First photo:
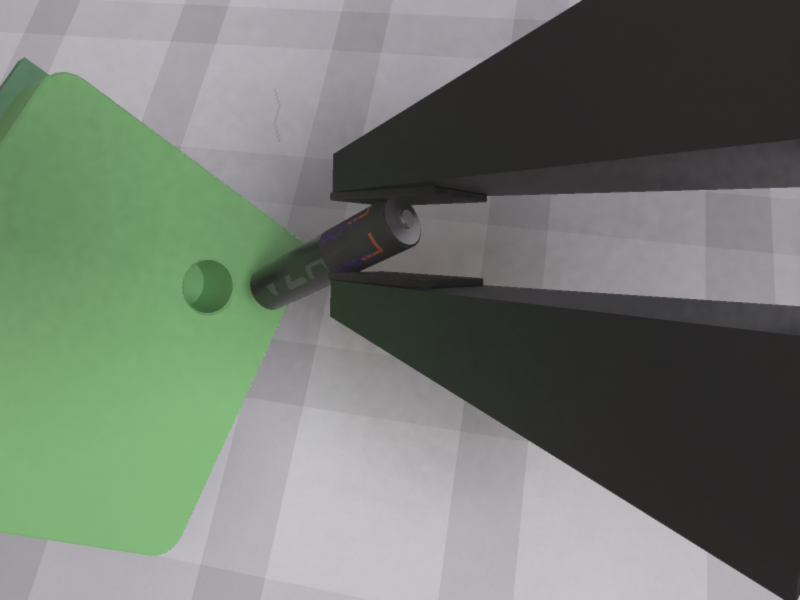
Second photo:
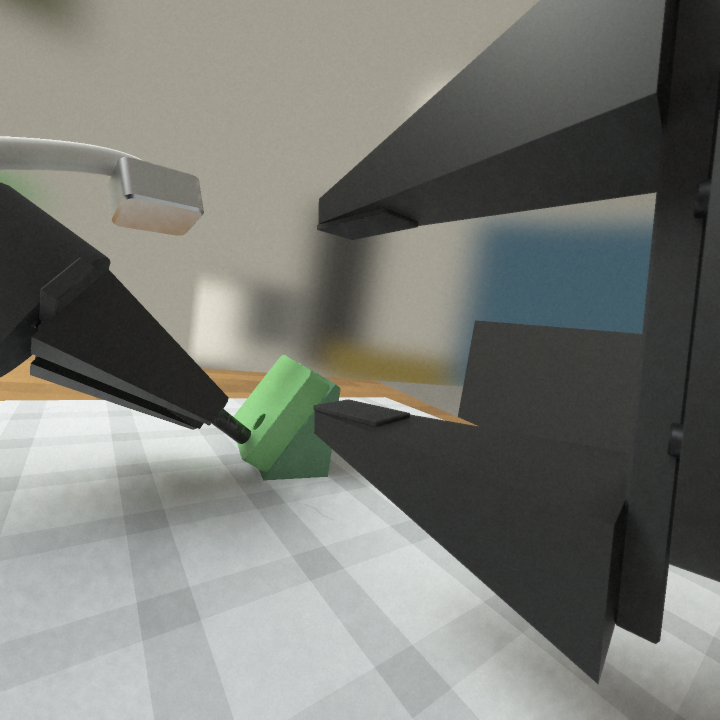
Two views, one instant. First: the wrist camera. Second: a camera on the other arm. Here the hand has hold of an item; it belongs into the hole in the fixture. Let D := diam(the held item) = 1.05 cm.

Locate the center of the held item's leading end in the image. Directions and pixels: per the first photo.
(268, 288)
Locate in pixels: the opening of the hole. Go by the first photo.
(210, 286)
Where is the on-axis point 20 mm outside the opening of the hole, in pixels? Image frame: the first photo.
(261, 293)
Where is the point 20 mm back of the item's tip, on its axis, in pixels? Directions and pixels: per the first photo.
(322, 261)
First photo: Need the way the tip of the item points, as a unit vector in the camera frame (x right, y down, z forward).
[-0.71, 0.28, 0.64]
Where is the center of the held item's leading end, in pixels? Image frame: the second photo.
(244, 436)
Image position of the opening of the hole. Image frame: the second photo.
(259, 421)
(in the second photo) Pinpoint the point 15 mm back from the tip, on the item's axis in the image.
(228, 424)
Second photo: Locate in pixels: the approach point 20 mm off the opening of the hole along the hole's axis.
(233, 404)
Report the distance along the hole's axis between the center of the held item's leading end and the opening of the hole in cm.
0.33 cm
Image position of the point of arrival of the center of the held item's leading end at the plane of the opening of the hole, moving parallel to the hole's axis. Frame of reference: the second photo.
(248, 439)
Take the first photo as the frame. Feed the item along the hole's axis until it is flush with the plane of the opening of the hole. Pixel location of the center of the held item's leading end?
(260, 288)
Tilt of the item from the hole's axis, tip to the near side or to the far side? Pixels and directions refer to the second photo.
far side
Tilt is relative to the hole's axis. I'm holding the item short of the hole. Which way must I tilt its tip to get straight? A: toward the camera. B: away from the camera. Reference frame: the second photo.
A
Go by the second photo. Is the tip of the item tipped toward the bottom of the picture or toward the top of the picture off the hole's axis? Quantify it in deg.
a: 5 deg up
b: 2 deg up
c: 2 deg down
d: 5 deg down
d
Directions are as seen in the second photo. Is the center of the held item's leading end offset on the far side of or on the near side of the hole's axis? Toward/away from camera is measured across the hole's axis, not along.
near side
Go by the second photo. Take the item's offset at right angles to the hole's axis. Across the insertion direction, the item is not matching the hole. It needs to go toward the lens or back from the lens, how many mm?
Back from the lens, 3.5 mm.
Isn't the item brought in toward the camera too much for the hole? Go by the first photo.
No
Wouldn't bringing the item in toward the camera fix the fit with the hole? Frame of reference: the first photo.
Yes
